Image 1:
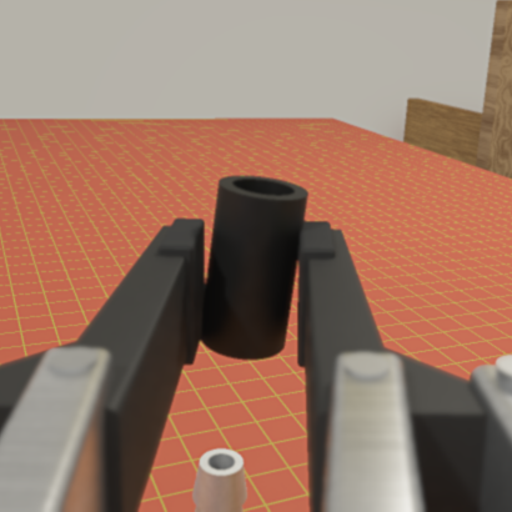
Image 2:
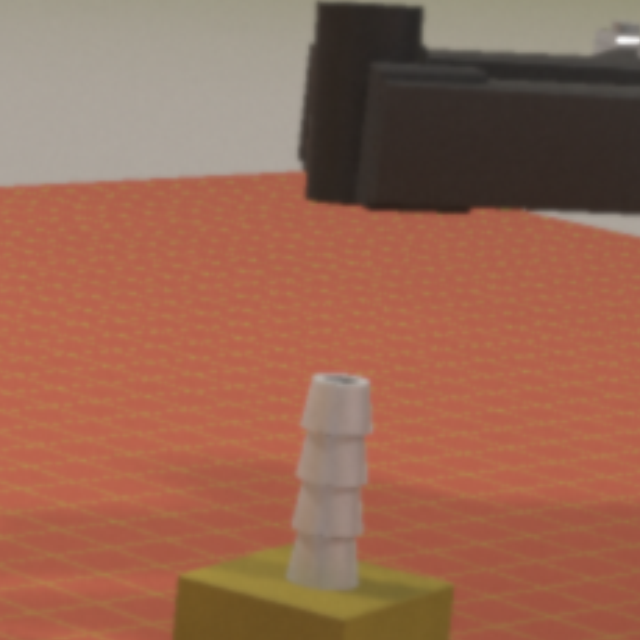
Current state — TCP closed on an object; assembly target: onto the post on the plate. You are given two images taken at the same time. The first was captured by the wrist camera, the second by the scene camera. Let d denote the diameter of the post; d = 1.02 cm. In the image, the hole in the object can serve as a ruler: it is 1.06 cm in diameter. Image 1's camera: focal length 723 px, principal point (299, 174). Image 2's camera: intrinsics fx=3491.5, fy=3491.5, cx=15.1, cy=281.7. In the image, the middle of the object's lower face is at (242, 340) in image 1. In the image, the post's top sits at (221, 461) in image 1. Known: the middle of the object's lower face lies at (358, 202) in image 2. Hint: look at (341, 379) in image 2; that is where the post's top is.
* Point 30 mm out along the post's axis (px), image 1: (229, 309)
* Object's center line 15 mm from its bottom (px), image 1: (253, 259)
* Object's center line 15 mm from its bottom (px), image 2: (364, 95)
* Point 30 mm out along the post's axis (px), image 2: (360, 169)
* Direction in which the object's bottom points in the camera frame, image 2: [-0.05, 0.99, 0.10]
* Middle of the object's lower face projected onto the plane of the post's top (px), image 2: (342, 375)
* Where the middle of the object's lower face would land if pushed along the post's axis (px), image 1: (235, 466)

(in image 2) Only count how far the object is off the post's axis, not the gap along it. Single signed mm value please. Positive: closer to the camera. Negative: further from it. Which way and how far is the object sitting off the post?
-3

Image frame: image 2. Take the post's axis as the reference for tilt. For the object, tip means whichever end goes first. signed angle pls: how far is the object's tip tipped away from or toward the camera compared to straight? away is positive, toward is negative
-4°

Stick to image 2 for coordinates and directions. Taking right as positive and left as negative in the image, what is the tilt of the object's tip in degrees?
2°

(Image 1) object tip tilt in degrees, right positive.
-4

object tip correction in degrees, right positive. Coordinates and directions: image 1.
4
